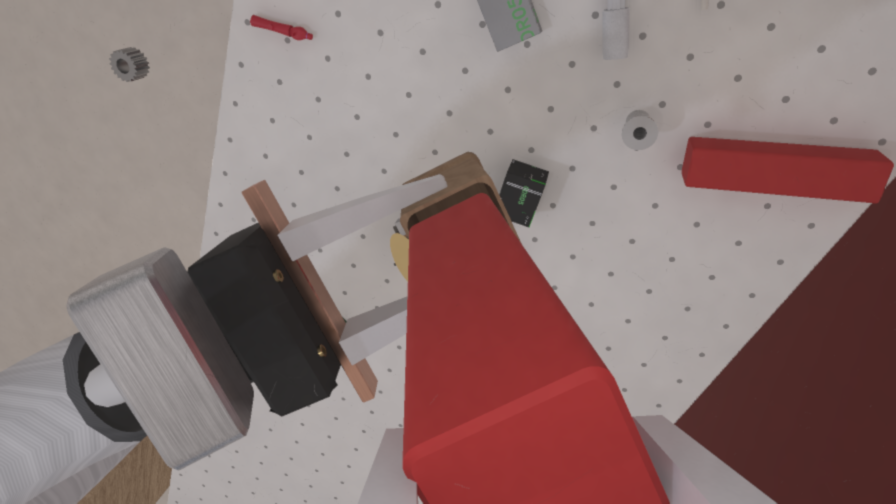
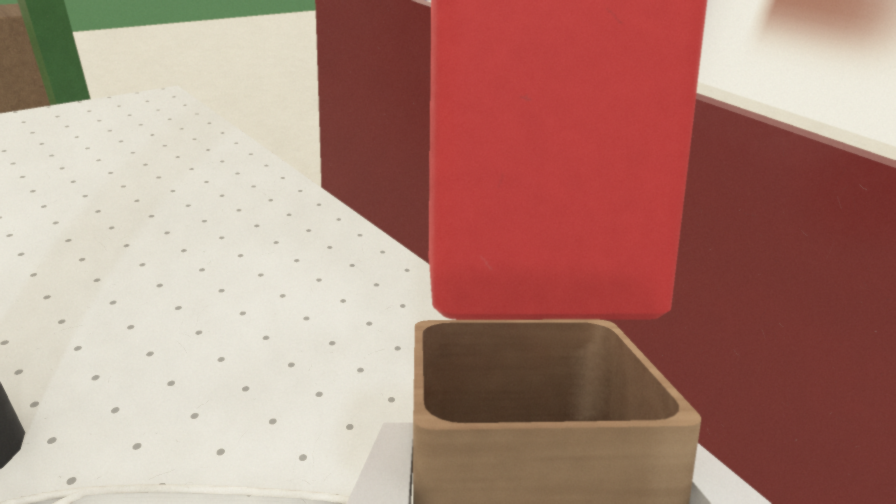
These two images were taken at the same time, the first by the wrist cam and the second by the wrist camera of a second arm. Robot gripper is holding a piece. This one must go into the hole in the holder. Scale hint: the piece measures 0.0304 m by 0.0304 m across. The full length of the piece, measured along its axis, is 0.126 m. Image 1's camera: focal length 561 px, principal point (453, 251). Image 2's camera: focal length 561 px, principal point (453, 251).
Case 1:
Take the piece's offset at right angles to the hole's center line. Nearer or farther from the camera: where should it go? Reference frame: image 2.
farther
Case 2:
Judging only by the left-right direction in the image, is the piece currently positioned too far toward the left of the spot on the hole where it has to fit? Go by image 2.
Yes
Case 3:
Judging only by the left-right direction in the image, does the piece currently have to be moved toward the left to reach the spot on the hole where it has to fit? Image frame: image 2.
No
